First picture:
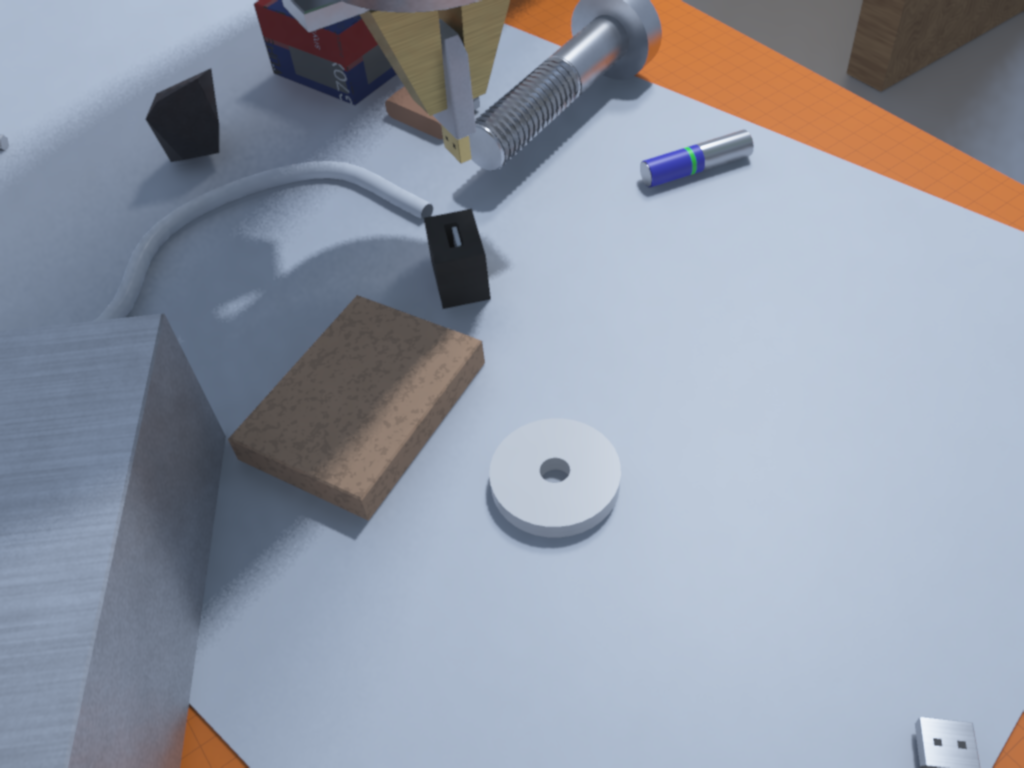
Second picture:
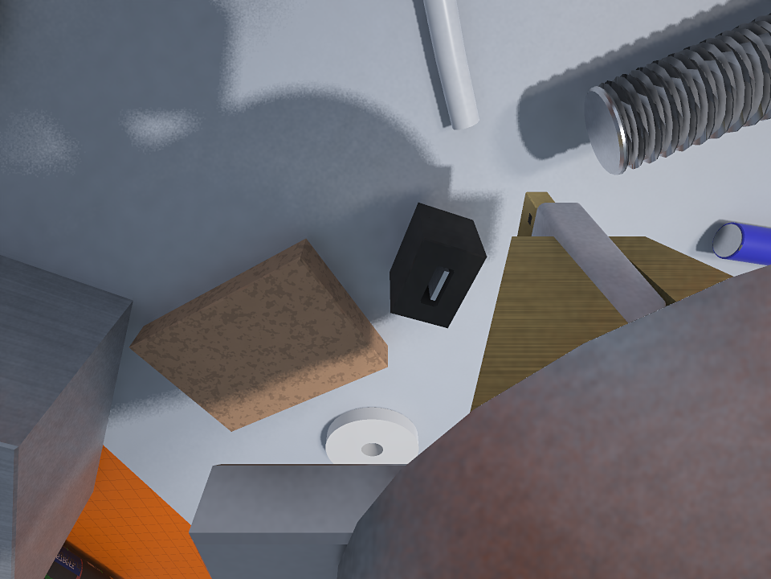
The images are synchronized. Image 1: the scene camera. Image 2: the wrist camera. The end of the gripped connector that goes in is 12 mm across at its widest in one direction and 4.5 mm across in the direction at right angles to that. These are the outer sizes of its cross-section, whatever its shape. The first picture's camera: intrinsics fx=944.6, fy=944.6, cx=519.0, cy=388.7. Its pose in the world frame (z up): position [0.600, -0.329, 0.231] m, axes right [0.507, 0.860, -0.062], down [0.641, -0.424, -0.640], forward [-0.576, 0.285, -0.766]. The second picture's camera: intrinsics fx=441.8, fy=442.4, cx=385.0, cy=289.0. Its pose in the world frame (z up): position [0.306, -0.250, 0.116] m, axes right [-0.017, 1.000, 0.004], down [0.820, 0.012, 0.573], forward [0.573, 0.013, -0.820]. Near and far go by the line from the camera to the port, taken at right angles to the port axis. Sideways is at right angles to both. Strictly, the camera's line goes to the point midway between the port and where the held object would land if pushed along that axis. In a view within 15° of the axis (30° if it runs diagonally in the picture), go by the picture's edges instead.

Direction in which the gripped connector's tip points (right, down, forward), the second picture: [-0.01, -0.58, 0.82]
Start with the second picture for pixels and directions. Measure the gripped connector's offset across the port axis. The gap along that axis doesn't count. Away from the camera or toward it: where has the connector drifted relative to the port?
Toward it
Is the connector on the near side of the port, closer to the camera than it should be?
Yes
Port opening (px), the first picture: [453, 234]
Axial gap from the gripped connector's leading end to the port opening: 11.0 mm
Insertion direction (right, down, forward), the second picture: [0.00, -0.57, 0.82]
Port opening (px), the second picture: [436, 287]
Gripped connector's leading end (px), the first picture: [458, 153]
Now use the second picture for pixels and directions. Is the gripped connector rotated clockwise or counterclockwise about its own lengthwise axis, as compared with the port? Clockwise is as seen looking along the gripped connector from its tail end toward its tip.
Counterclockwise
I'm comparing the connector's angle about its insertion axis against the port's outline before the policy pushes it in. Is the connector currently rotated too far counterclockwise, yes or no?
Yes.
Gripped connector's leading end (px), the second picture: [530, 218]
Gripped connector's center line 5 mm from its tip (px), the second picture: [537, 229]
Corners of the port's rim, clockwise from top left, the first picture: [443, 224], [457, 221], [464, 245], [449, 248]
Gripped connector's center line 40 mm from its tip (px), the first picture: [444, 48]
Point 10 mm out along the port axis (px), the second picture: [440, 310]
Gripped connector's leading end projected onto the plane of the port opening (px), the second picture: [517, 197]
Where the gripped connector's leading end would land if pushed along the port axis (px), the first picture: [461, 178]
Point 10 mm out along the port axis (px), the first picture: [450, 211]
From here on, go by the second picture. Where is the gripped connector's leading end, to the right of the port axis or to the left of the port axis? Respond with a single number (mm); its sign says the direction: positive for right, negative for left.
25.3
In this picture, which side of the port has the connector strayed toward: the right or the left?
It has strayed toward the right.
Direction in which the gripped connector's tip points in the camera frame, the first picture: [0.06, 0.64, 0.77]
